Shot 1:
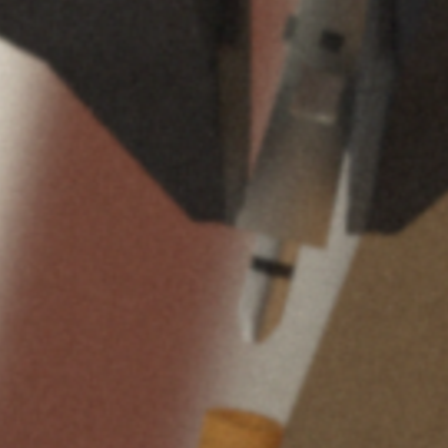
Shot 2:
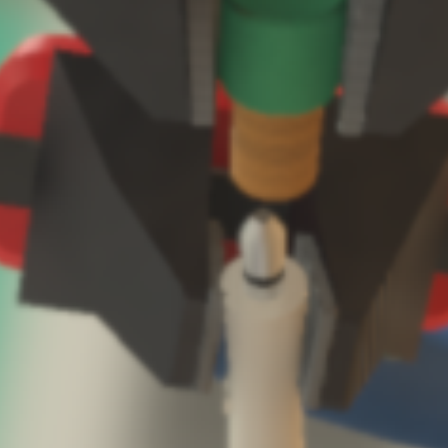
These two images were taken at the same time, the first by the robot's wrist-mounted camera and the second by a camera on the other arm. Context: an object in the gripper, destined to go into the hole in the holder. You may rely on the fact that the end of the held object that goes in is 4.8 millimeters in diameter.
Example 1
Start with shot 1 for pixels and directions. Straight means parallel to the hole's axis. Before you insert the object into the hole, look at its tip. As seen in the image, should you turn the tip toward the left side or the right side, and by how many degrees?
The right side, 3 degrees

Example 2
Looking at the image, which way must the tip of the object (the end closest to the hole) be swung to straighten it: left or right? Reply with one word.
right

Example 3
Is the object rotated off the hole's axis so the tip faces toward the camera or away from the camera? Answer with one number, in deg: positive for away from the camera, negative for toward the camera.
-1

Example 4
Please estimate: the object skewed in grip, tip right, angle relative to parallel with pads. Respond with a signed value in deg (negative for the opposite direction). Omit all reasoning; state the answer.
-11

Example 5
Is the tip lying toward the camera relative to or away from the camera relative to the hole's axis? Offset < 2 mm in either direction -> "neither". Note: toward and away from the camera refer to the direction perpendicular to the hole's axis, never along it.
neither

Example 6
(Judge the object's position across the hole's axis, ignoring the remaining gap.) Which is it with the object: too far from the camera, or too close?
Too close to the camera, 1.1 mm.

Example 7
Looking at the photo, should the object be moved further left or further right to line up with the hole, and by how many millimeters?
Further right, 0.9 mm
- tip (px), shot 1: (253, 341)
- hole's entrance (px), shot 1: (245, 418)
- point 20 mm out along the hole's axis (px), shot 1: (283, 238)
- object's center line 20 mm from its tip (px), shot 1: (300, 160)
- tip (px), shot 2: (262, 216)
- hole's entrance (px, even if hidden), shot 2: (273, 168)
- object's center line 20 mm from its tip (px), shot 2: (264, 331)
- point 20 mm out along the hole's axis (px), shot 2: (266, 291)
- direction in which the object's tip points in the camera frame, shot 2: [-0.01, -0.72, -0.69]
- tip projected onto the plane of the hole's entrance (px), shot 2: (265, 160)
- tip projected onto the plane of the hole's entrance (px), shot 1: (236, 419)
